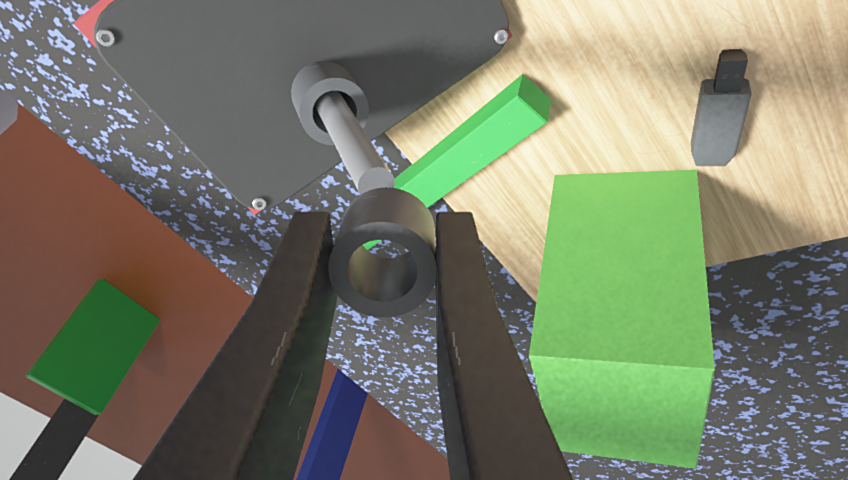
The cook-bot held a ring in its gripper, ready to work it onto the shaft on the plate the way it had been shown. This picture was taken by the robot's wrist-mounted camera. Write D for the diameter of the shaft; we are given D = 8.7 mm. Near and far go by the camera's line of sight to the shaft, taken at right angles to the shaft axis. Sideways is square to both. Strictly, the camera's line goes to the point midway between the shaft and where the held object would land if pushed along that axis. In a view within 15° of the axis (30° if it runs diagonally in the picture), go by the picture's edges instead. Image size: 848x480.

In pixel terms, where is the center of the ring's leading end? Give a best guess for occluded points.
(388, 230)
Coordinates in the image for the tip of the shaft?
(376, 184)
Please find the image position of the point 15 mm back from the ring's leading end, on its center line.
(383, 261)
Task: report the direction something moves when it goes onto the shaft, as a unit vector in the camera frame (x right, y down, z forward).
[-0.32, -0.51, 0.80]
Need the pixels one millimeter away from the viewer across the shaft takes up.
3.8
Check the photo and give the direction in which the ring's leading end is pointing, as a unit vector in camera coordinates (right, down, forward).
[0.00, -0.42, 0.91]
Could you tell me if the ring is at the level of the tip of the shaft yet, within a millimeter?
no
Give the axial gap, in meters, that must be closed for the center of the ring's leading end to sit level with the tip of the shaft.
0.010 m
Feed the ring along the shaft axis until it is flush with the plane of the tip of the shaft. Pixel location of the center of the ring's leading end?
(377, 210)
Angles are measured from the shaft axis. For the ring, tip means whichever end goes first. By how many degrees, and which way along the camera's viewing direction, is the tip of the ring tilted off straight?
14° away from the camera
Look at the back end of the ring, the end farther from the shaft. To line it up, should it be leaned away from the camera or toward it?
Away
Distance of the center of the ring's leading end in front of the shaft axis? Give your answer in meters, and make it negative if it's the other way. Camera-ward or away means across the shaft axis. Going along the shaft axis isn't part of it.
-0.006
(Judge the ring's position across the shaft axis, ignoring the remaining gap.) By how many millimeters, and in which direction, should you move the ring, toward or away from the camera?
6 mm toward the camera
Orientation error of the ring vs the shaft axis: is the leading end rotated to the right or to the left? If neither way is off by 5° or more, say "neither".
right
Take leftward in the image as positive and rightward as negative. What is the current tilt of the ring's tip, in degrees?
-14°
